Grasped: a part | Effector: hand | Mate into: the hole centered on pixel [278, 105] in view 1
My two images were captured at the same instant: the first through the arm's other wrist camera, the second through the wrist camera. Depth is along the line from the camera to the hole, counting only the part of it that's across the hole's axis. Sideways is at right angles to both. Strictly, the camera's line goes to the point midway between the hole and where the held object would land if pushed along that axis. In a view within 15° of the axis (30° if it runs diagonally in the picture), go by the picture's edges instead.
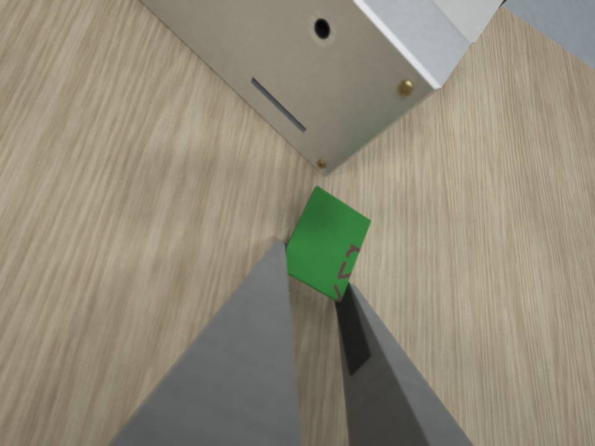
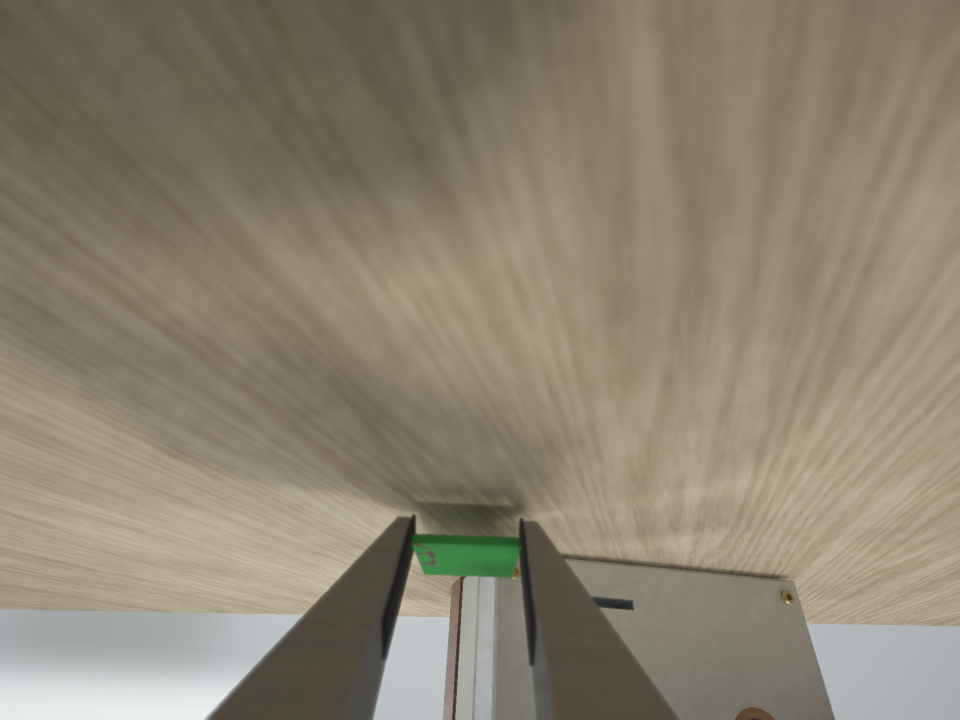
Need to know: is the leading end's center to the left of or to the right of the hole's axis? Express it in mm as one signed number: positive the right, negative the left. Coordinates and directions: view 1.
+39.5
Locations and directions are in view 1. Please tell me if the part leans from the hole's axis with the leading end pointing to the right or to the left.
Left
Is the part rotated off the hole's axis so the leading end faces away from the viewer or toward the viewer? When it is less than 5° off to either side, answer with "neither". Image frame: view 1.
neither
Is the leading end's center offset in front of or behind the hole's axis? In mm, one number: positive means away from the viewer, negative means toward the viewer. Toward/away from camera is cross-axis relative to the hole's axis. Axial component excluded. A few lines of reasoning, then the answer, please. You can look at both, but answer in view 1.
View 1: leading end at [343, 204], hole at [278, 105]
View 2: leading end at [468, 572], hole at [594, 601]
Let g be the gap along the axis, d the offset away from view 1's camera, and s the offset to the right in view 1
s ≈ 39.5 mm
In view 1 it looks 3.7 mm out along the axis: 0.77 g + 0.62 d - 0.15 s = 3.7
In view 2 it looks -16.0 mm across the axis (down is positive): -0.96 d - 0.29 s = -16.0
Solving: g = 8.7 mm, d = 4.7 mm
So: +4.7
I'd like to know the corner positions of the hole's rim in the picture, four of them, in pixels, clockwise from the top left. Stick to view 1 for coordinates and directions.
[252, 76], [306, 129], [303, 133], [250, 82]
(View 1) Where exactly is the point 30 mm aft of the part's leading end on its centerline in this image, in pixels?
[310, 279]
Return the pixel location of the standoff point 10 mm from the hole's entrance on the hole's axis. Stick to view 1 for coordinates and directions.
[260, 122]
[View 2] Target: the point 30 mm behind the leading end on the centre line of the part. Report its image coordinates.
[466, 542]
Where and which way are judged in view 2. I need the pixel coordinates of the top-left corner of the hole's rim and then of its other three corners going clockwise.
[554, 593], [632, 599], [634, 610], [554, 603]
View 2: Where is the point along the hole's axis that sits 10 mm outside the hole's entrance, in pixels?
[608, 597]
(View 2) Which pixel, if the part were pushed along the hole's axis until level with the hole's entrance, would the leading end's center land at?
[462, 577]
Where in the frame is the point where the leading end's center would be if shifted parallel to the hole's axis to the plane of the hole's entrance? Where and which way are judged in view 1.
[355, 188]
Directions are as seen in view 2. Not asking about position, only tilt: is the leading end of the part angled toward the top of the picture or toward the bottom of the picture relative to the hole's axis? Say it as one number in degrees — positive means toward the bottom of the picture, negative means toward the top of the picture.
+7
